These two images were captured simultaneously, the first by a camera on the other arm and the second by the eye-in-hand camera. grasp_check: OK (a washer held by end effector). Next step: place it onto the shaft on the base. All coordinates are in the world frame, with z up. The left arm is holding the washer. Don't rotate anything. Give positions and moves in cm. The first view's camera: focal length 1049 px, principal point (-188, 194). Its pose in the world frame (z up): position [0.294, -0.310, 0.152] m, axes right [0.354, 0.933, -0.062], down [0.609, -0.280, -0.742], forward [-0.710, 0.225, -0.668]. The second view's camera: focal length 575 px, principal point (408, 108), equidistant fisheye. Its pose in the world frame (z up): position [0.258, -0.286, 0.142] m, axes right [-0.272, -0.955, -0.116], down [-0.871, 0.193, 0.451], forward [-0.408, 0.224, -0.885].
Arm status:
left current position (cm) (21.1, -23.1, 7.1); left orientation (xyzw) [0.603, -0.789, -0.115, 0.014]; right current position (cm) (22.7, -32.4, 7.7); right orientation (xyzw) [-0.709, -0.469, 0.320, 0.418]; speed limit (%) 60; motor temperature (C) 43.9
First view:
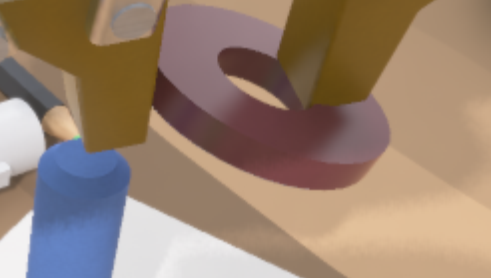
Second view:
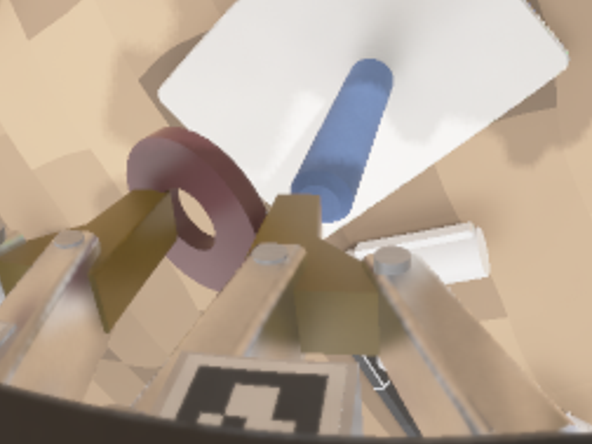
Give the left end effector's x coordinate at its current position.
21.1 cm
